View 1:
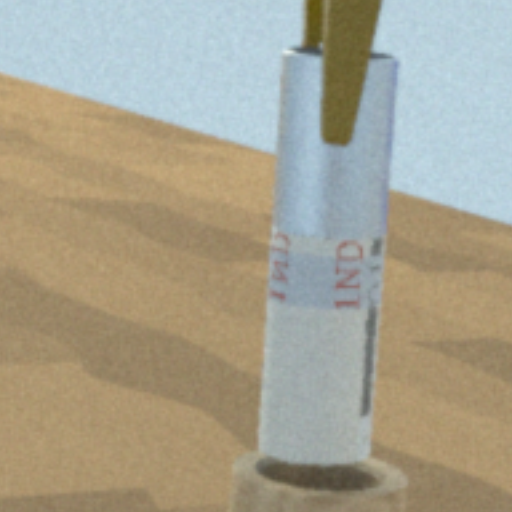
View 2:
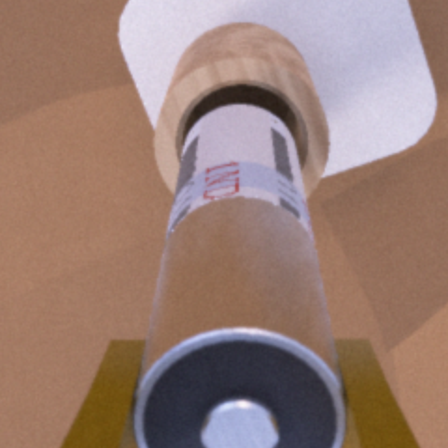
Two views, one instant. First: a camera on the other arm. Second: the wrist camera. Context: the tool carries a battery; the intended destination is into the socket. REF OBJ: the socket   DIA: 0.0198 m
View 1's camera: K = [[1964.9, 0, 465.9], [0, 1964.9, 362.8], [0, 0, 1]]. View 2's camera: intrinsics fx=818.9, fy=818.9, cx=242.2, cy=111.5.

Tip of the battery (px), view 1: [314, 451]
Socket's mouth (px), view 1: [320, 471]
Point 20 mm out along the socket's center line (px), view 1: [332, 353]
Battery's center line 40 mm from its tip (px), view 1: [330, 210]
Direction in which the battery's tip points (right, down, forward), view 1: [-0.08, 0.97, 0.22]
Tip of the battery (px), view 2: [239, 158]
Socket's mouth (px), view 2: [242, 144]
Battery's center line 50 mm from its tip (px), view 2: [239, 329]
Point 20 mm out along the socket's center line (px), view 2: [242, 187]
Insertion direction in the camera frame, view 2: [0.00, -0.26, 0.96]
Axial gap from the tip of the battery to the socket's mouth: 3.3 mm
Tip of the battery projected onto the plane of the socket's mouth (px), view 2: [239, 151]
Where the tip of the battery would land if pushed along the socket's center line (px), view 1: [312, 470]

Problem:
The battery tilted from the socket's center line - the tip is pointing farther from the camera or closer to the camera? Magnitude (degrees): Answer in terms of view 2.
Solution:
Closer, 2°

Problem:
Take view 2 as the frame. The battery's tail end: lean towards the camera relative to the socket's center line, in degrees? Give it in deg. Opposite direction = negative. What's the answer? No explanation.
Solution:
-2

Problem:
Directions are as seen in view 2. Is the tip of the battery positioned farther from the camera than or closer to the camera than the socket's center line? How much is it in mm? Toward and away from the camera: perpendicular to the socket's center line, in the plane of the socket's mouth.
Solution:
Farther, 1.3 mm

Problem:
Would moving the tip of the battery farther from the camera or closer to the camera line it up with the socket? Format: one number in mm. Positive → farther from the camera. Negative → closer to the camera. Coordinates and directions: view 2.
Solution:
-1.3
